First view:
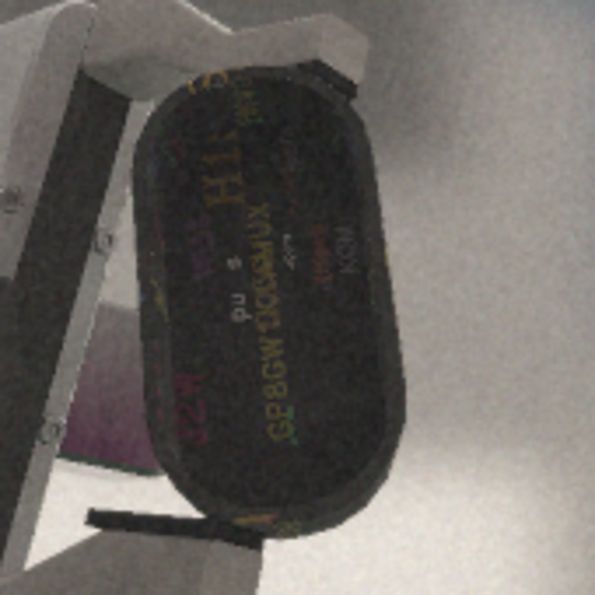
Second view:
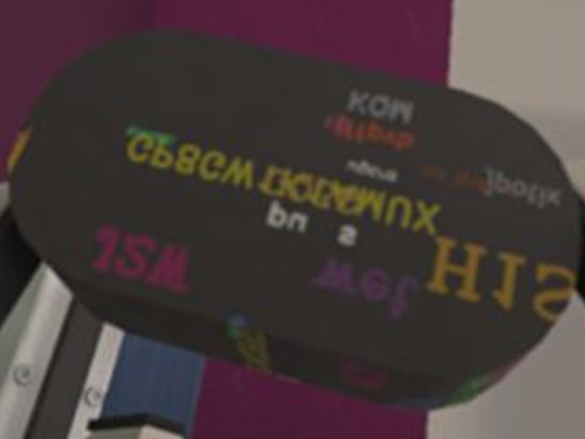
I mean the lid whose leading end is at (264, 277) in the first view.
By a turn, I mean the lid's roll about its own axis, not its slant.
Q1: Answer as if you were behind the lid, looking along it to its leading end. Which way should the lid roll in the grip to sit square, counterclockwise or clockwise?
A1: Counterclockwise
